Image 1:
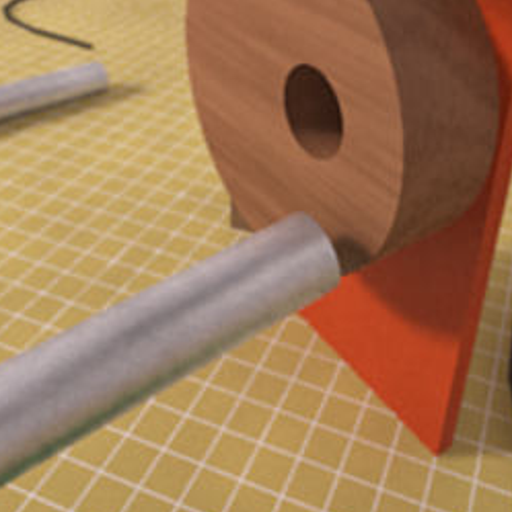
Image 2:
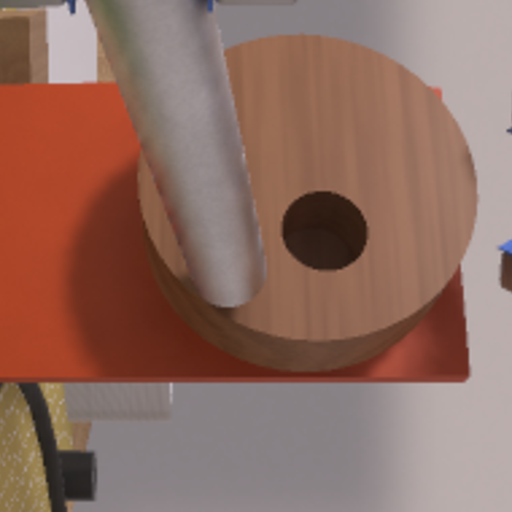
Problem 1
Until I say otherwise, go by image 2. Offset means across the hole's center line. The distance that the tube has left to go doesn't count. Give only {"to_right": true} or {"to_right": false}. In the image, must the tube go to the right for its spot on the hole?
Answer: {"to_right": true}
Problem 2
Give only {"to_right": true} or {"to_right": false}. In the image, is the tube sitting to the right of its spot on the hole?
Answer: {"to_right": false}
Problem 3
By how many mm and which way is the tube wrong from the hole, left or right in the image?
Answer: 17.8 mm left
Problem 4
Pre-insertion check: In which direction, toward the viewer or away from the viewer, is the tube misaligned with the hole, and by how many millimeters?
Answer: Toward the viewer, 16.8 mm
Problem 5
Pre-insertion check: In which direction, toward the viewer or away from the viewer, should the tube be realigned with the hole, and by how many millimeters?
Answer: Away from the viewer, 16.8 mm
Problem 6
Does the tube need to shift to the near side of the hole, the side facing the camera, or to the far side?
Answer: far
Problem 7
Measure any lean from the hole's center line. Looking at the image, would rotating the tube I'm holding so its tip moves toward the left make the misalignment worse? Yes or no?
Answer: No
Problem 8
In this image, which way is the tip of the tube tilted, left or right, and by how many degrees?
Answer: Right, 9 degrees
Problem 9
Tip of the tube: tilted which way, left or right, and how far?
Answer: 9° to the right
